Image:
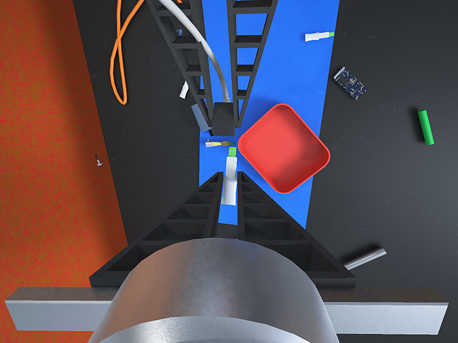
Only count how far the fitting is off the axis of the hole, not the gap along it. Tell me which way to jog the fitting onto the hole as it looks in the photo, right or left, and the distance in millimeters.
Left, 8 millimeters

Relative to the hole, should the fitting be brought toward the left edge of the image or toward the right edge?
It should be brought toward the left edge.
